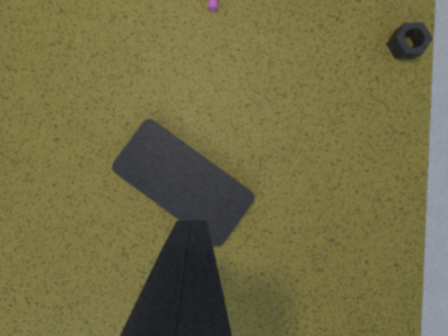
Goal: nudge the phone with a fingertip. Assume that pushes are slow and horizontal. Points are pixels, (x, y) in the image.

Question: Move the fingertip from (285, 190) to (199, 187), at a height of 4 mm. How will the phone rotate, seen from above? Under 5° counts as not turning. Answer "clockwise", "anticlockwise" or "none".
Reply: clockwise
